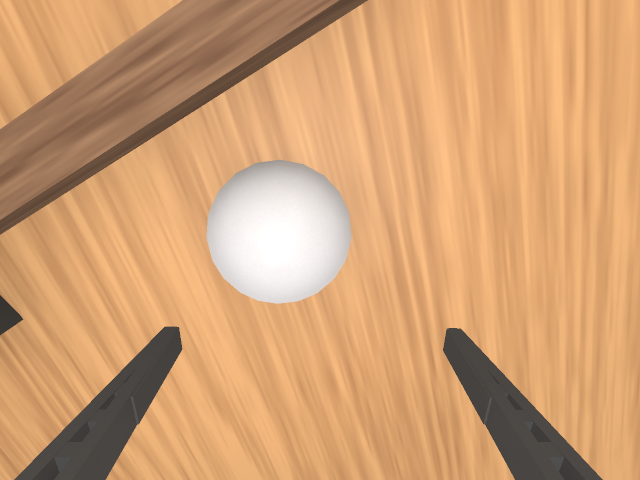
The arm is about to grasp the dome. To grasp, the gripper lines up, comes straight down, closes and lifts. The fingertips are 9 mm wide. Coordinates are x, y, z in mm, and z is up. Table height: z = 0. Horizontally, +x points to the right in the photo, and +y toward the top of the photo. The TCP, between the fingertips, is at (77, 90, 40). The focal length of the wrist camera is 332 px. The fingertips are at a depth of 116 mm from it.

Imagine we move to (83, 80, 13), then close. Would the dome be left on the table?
Yes

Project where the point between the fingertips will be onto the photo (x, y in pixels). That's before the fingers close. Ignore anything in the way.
(328, 318)

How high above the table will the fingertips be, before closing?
13 mm

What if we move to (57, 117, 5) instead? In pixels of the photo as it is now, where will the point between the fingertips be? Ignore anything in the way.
(264, 232)

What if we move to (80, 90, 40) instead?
(322, 338)
